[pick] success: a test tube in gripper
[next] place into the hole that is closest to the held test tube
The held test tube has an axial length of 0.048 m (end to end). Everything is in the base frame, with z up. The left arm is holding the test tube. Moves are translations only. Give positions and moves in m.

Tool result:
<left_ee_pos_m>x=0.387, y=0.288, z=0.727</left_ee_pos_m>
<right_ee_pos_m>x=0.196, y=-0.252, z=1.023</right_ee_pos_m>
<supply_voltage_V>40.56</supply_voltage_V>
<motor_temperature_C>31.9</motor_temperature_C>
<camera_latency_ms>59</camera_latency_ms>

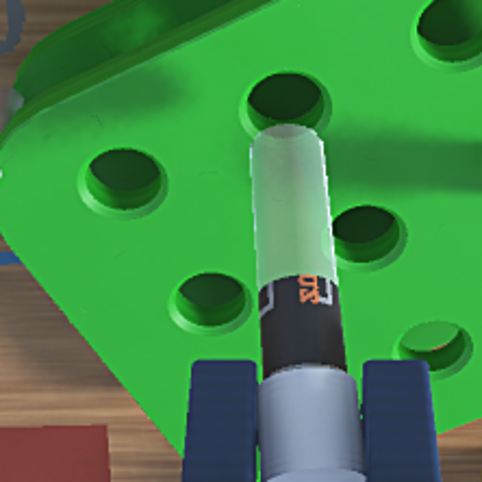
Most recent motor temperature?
31.9 C
